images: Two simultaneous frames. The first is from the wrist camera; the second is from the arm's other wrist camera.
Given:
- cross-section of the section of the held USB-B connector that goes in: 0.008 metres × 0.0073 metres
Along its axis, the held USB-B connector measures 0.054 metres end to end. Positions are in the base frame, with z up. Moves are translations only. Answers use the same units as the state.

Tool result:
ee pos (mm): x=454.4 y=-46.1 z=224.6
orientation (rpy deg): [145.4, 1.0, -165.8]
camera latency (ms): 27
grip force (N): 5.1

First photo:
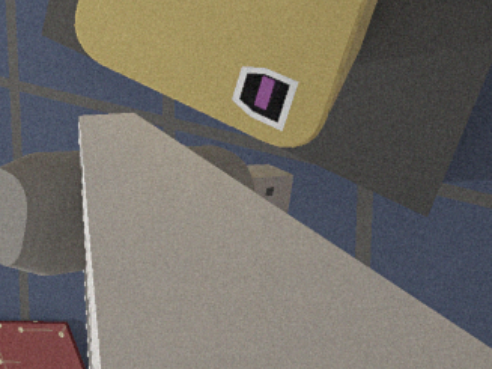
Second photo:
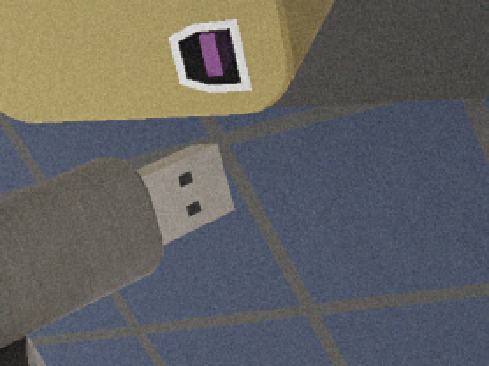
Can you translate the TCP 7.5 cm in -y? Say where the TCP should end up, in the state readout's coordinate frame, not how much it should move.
x=454.4 y=-121.1 z=224.6

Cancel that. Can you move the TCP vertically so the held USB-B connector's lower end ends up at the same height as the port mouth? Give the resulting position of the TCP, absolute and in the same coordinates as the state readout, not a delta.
x=454.4 y=-46.1 z=199.5

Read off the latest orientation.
[145.4, 1.0, -165.8]
